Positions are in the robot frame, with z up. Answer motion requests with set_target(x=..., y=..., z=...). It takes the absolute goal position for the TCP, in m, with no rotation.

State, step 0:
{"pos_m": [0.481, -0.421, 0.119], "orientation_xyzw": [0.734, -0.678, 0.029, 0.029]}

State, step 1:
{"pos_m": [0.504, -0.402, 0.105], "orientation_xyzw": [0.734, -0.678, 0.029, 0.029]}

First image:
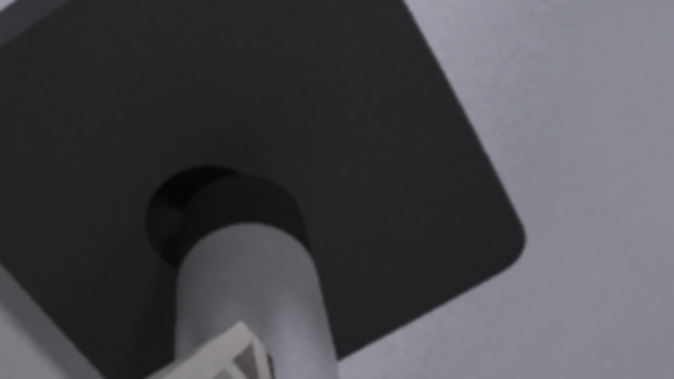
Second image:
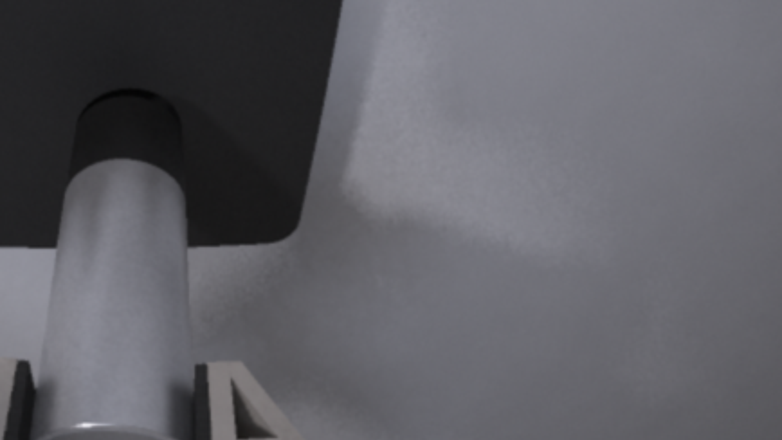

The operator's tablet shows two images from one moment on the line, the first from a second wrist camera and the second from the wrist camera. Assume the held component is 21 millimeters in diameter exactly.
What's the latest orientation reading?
[0.734, -0.678, 0.029, 0.029]
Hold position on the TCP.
set_target(x=0.504, y=-0.402, z=0.105)
